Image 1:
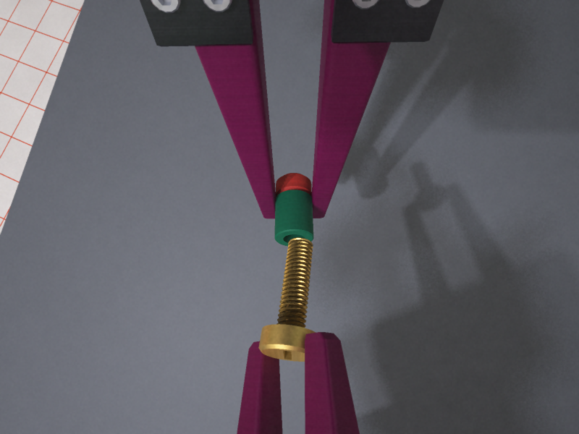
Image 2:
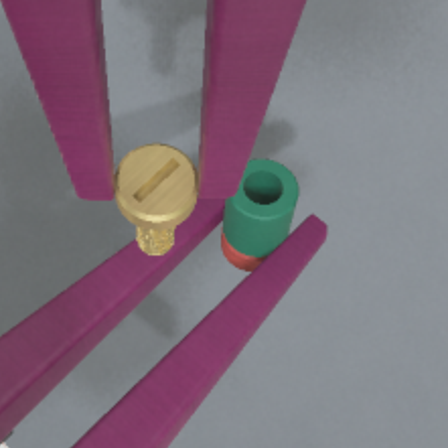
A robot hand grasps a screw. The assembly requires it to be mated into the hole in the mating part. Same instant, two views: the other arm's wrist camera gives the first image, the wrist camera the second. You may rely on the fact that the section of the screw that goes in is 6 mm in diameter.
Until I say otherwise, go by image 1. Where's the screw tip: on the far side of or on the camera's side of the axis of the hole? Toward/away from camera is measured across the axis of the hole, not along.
camera's side

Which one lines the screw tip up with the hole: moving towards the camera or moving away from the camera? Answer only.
away

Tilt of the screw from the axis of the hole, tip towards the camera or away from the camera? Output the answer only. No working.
away

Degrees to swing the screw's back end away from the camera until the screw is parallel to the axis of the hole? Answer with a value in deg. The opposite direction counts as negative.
+6

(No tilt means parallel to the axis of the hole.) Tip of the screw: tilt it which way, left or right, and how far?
7° to the left

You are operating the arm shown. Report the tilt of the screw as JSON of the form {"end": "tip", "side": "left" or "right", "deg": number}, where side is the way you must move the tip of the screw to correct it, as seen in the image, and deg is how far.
{"end": "tip", "side": "left", "deg": 7}
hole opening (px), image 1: (294, 239)
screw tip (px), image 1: (300, 243)
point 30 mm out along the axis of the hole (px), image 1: (295, 334)
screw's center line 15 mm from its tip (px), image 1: (293, 305)
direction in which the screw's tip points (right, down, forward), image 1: [0.12, -0.81, 0.57]
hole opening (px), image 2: (263, 187)
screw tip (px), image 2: (155, 239)
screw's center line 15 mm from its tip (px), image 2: (156, 205)
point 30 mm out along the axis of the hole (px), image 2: (282, 87)
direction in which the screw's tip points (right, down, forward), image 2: [0.01, 0.37, 0.93]
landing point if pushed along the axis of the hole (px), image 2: (156, 275)
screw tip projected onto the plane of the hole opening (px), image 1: (299, 195)
